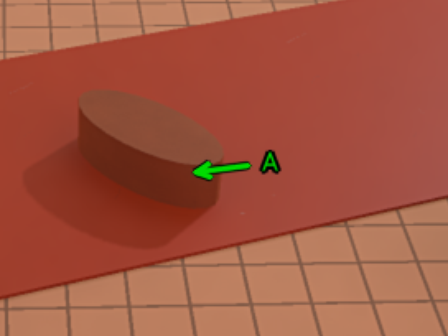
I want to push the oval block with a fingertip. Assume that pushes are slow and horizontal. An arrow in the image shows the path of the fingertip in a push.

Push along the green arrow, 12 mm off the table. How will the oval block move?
It slides, and turns clockwise by about 15° (seen from above).
